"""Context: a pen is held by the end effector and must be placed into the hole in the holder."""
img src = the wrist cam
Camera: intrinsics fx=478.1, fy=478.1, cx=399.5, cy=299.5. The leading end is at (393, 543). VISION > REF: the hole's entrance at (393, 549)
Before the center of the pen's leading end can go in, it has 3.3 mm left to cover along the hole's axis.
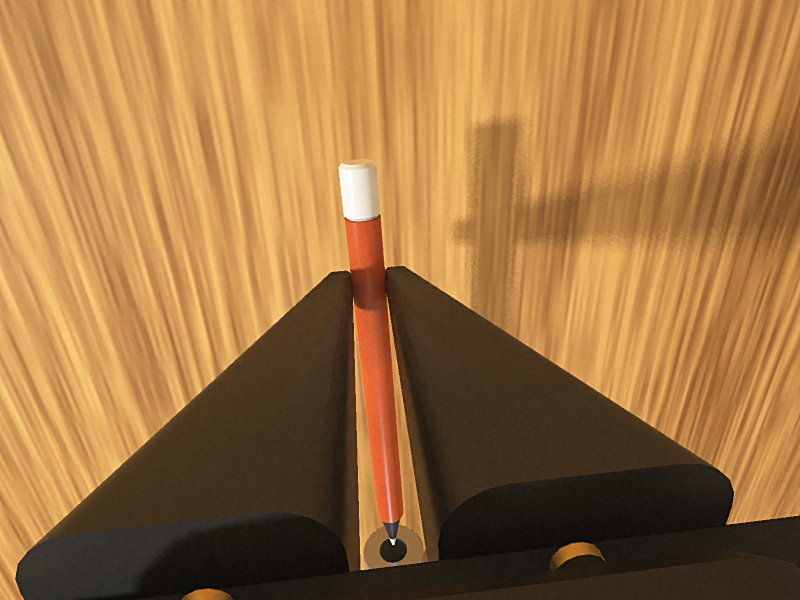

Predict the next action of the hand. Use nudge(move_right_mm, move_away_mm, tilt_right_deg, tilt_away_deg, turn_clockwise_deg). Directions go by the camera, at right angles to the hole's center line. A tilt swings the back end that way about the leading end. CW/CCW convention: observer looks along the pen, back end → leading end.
nudge(-0.3, 0.0, 0, 0, 0)
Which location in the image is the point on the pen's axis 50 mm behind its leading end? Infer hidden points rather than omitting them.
(383, 442)
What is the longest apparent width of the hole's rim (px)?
28 px
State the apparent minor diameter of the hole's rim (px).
25 px
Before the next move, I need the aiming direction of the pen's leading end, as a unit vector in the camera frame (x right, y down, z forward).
[0.06, 0.90, 0.44]
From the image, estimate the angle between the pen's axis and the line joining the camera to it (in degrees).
37°
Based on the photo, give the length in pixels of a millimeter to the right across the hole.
2.6
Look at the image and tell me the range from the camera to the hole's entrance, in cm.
20.5 cm
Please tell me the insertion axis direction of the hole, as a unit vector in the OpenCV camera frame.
[0.05, 0.90, 0.44]
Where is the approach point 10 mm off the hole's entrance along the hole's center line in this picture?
(391, 531)
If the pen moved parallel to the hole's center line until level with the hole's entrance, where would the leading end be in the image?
(394, 549)
